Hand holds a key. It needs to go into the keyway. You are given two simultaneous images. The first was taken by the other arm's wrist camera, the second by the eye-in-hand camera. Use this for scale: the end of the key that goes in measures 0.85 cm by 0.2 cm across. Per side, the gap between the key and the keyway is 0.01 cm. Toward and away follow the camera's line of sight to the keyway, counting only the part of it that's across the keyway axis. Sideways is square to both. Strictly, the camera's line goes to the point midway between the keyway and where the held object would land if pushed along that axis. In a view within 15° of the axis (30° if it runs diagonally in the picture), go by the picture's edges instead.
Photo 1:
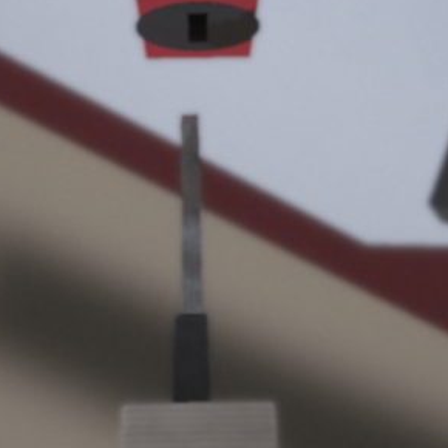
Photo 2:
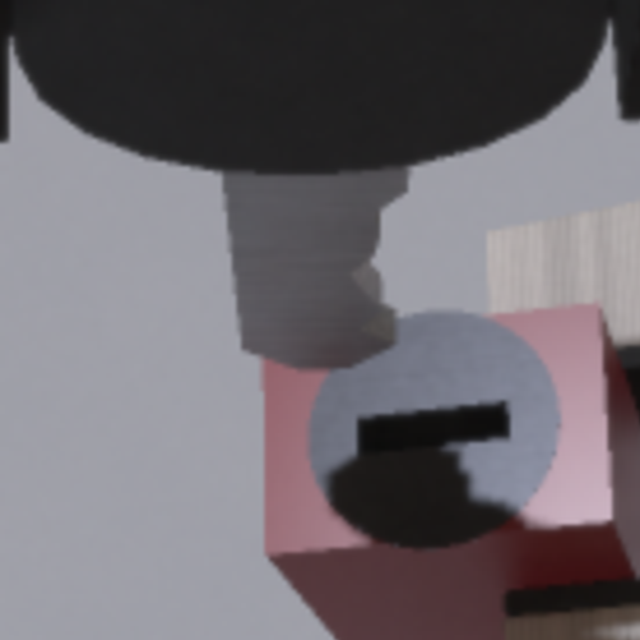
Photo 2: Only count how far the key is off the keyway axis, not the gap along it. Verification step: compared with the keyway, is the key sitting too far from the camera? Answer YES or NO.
YES
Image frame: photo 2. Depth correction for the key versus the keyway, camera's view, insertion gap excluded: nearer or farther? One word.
nearer
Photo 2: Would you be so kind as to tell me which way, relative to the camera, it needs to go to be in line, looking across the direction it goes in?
Toward the camera
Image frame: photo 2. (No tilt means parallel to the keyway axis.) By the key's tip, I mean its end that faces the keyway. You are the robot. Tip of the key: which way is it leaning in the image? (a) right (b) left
b
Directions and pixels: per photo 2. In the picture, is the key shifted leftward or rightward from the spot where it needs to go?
It's shifted leftward.
